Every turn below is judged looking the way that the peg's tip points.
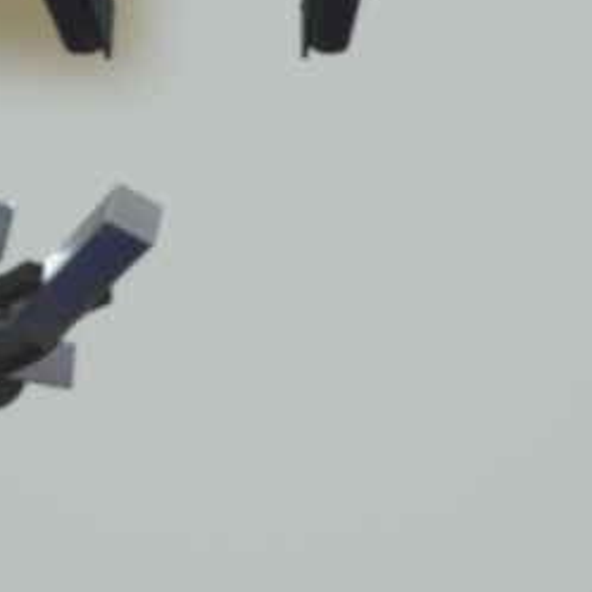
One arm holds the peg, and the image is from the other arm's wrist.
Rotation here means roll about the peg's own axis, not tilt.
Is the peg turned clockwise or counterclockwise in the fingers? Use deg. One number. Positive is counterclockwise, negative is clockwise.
17
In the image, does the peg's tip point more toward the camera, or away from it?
toward
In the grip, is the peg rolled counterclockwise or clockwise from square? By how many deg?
counterclockwise, 17°
